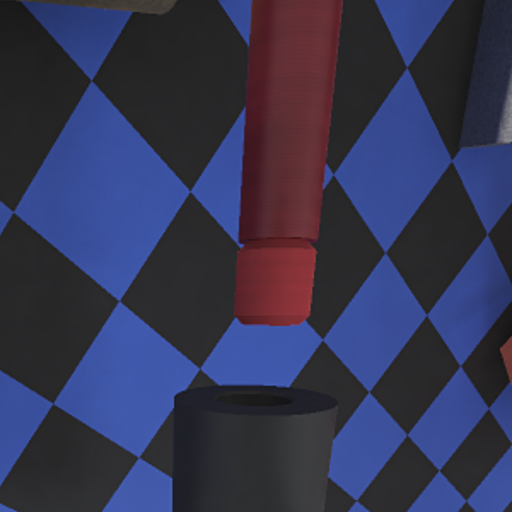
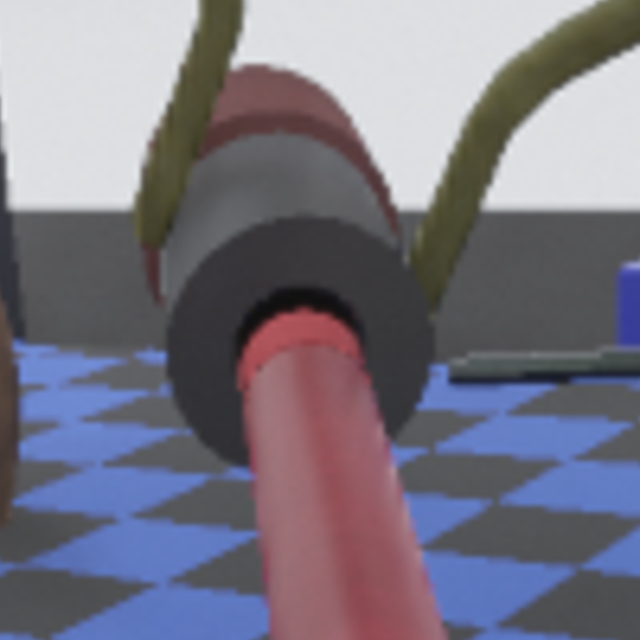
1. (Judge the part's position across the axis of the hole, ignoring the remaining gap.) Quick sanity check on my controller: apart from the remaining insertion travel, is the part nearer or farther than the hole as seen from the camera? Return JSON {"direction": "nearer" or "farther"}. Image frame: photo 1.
{"direction": "nearer"}
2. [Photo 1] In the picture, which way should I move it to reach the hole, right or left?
left
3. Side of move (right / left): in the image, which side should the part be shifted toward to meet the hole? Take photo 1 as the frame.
Left
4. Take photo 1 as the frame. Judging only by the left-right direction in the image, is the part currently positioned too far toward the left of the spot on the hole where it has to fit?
No
